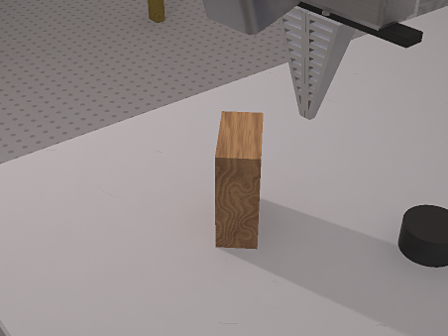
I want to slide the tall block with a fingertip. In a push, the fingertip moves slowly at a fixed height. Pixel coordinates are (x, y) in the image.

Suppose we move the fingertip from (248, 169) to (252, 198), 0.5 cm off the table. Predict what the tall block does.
It slides, and turns clockwise by about 30° (seen from above).
